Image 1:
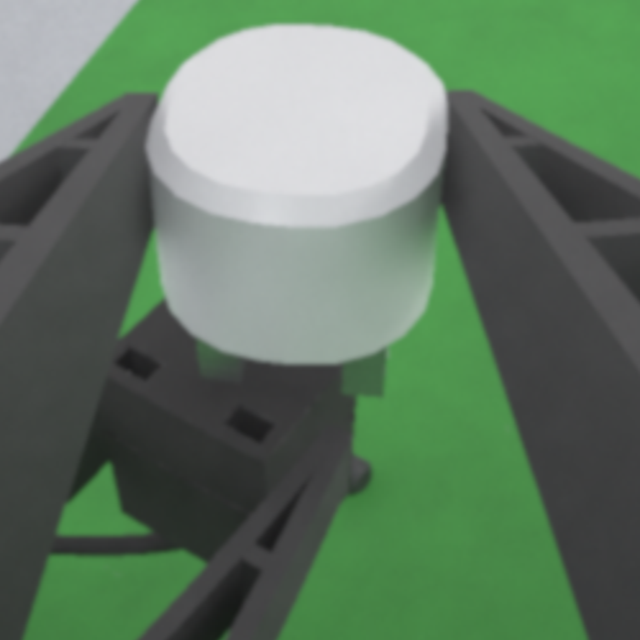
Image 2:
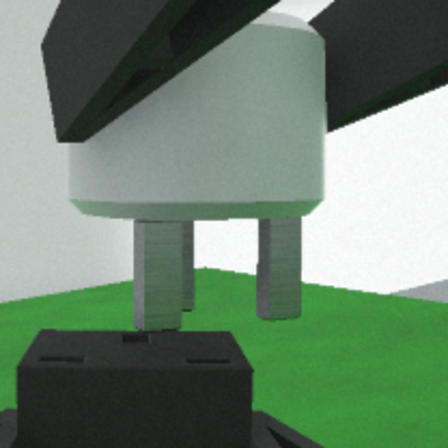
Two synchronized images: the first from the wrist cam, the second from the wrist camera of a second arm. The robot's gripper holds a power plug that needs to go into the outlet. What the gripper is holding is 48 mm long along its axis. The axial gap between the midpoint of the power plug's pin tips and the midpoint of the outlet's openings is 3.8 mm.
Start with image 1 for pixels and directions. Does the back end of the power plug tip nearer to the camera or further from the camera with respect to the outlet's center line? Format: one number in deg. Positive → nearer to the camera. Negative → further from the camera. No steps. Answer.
-0.3

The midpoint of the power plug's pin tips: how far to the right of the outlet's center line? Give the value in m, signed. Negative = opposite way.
0.0124

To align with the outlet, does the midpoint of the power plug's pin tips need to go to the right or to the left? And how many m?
0.0124 m left

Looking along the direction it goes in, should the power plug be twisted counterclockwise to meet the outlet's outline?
No.

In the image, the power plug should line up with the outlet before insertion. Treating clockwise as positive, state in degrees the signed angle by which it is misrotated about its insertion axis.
-23.4°

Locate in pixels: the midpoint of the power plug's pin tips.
[302, 337]

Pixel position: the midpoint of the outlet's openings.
[226, 356]

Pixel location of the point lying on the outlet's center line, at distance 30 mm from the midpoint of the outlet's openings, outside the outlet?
[219, 225]

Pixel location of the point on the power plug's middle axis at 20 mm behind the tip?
[301, 250]

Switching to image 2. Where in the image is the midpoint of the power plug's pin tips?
[193, 315]

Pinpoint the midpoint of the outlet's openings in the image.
[135, 346]

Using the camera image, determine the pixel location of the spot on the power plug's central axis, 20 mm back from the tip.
[193, 196]

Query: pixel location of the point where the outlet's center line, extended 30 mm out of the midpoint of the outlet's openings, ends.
[137, 157]

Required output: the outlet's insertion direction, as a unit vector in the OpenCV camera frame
[-0.01, 1.00, 0.03]

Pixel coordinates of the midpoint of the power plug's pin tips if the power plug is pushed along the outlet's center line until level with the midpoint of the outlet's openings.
[193, 337]

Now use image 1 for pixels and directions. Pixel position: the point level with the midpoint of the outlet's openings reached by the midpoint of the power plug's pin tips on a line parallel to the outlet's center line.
[301, 352]
